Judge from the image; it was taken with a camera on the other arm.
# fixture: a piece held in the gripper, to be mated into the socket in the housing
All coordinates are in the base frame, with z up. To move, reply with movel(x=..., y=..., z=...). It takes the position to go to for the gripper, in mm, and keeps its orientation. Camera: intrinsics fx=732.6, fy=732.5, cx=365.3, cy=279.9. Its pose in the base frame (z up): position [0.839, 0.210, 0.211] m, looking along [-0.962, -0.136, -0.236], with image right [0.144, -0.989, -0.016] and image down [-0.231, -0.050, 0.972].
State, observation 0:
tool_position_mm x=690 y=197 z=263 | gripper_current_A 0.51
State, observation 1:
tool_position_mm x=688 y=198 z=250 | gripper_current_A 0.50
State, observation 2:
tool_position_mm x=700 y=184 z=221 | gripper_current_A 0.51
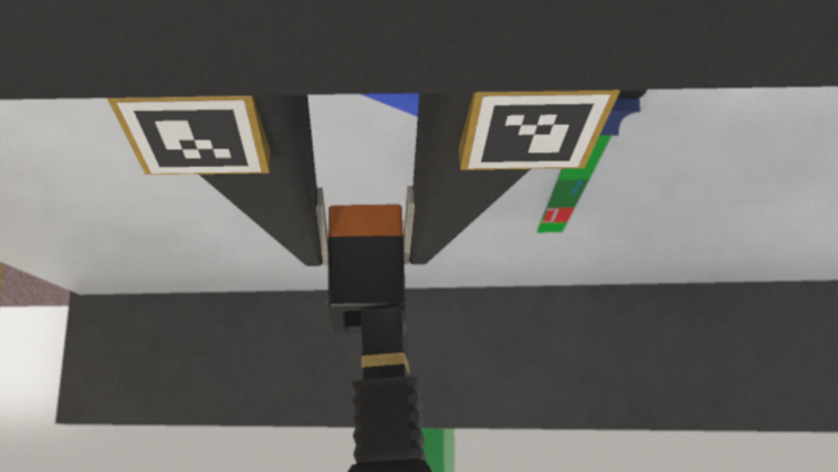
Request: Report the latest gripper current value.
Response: 0.51 A

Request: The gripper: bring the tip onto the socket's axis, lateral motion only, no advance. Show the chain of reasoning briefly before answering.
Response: Now at x=700 y=184 z=221
Move by x=-5 y=3 z=1
x: 700 - 5 = 695
y: 184 + 3 = 187
z: 221 + 1 = 222
Answer: movel(x=695, y=187, z=222)

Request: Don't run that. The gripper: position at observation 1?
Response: x=688 y=198 z=250
